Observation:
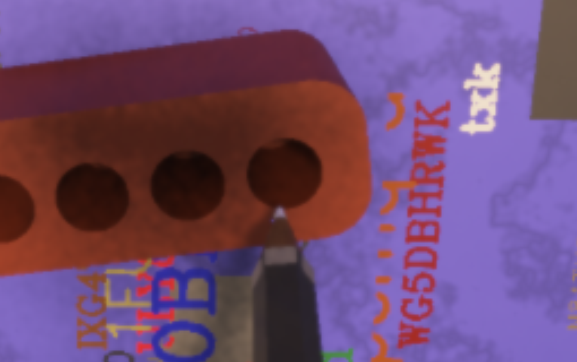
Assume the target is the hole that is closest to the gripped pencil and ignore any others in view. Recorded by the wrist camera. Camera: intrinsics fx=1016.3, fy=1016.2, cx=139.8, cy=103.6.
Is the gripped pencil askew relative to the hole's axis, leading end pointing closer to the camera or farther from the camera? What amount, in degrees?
closer, 4 degrees
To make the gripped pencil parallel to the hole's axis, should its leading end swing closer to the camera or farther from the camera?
farther
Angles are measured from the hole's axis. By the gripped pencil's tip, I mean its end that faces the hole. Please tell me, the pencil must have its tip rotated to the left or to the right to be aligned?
To the left.
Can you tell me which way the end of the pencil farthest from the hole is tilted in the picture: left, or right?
Left
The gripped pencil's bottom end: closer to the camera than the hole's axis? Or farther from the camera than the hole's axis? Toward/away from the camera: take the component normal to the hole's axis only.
farther
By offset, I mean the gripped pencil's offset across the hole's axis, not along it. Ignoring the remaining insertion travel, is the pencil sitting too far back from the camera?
Yes.
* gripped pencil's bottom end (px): (279, 209)
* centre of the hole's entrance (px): (284, 173)
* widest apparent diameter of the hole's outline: 76 px
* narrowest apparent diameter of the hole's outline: 71 px
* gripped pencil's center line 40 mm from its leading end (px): (286, 337)
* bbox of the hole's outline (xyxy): [246, 137, 322, 209]
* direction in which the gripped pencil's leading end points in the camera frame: [0.10, -0.36, 0.93]
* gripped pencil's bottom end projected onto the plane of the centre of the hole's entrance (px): (275, 193)
